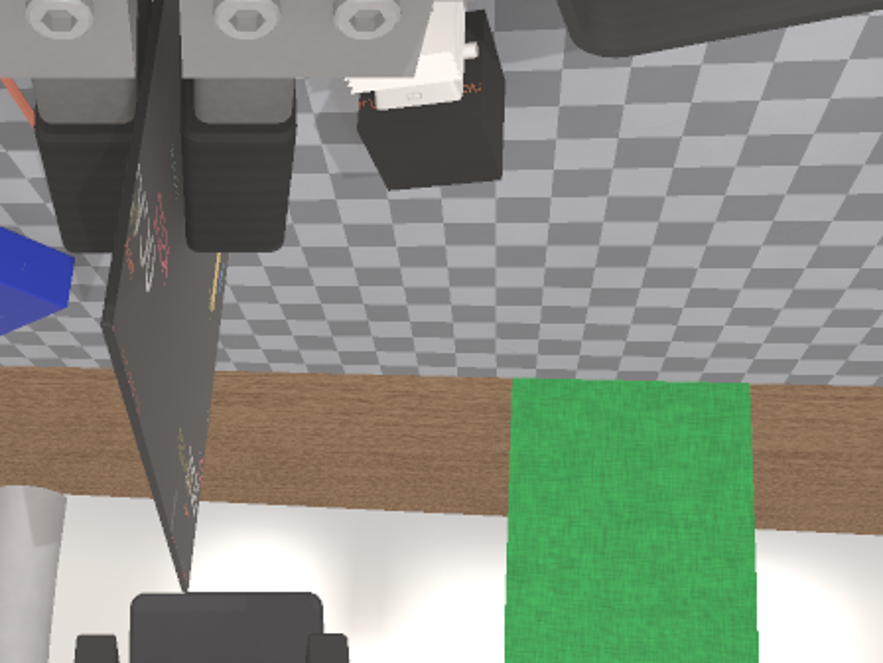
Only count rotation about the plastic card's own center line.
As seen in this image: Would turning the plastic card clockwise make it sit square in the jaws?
No
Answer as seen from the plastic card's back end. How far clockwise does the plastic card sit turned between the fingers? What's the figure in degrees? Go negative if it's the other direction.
6.7
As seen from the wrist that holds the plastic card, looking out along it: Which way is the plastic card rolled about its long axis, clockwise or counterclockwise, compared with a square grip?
Clockwise
